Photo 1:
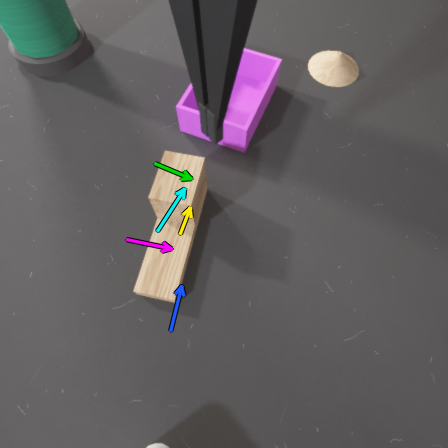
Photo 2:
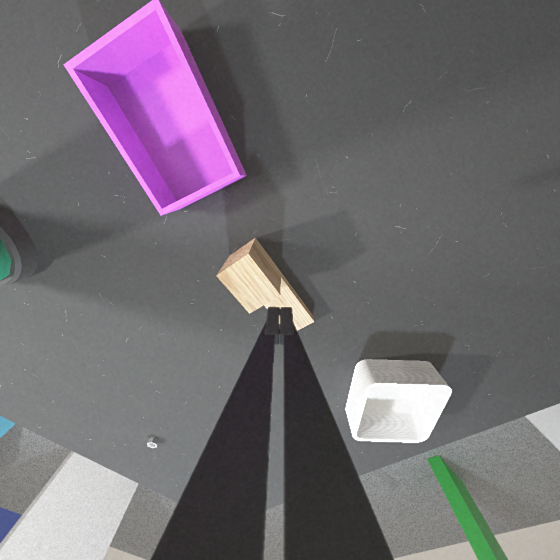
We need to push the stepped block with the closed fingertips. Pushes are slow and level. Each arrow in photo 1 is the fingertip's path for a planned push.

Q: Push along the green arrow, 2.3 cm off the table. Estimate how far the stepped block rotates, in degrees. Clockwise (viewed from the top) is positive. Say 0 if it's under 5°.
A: 26
